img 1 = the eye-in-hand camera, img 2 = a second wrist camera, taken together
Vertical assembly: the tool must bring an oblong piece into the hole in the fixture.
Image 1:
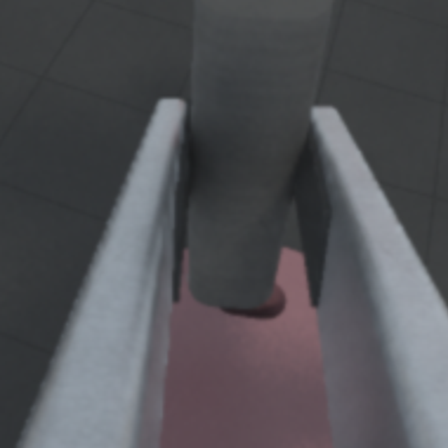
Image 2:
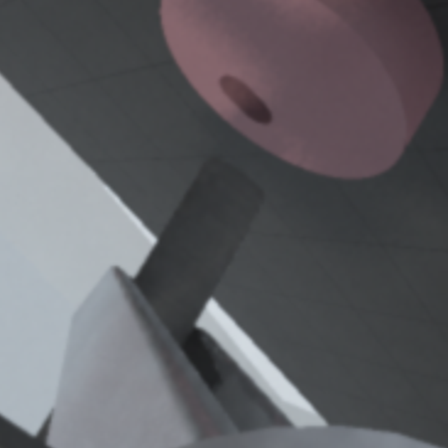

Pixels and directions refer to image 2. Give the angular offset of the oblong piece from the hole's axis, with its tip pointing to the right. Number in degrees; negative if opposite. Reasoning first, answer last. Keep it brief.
Tip at x=235, y=180
30 mm back along its center line: x=181, y=272
If it were straight, that would be at x=170, y=266
The difference has a component of 12.3 px to the right
At about 3.91 px/mm, that's 12.3 / 3.91 = 3.1 mm
Its rear end leans asin(3.1 / 30) = 6° that way, so its tip points to the left
=> -6
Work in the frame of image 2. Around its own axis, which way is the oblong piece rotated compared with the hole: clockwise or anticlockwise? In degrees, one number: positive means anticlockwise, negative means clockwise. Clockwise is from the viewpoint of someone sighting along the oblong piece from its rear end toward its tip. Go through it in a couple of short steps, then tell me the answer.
Across its tip, its midline runs from x=207, y=158 to x=262, y=202
Matched to the hole, that would run from x=209, y=158 to x=261, y=202
So it's rolled about 4° anticlockwise
=> +4
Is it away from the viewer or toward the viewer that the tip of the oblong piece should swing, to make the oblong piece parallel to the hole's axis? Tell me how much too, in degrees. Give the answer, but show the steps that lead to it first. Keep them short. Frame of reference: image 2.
If it were straight, the oblong piece would be seen about 66° from end-on
It's seen about 64° from end-on
Its rear end leans 66 - 64 = 2° toward the viewer, so its tip points away from the viewer
=> toward, 2 degrees
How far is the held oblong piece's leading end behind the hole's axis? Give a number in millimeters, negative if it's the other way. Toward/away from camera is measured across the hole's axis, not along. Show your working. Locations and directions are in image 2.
Image 2: tip at x=235, y=180, hole at x=245, y=100
Image 1: tip at x=231, y=283, hole at x=249, y=297
Let g be the gap along the axis, d the offset away from image 2's camera, and s the offset to the right in image 2
s ≈ 11.3 mm
In image 2 it looks 18.6 mm out along the axis: 0.87 g + 0.49 d - 0.01 s = 18.6
In image 1 it looks -5.0 mm across the axis (right is positive): -0.49 d - 0.87 s = -5.0
Solving: g = 27.1 mm, d = -9.9 mm
=> -9.9
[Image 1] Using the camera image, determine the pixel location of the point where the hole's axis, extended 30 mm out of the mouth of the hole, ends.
x=270, y=236
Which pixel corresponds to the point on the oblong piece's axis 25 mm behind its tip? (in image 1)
x=237, y=228
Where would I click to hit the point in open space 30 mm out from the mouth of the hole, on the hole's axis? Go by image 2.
x=188, y=174
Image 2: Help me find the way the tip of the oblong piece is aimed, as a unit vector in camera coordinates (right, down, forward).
[0.53, -0.80, 0.29]
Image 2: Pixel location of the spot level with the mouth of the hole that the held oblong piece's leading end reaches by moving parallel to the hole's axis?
x=287, y=110
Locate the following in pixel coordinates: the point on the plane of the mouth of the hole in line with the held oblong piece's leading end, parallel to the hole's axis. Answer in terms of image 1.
x=215, y=334
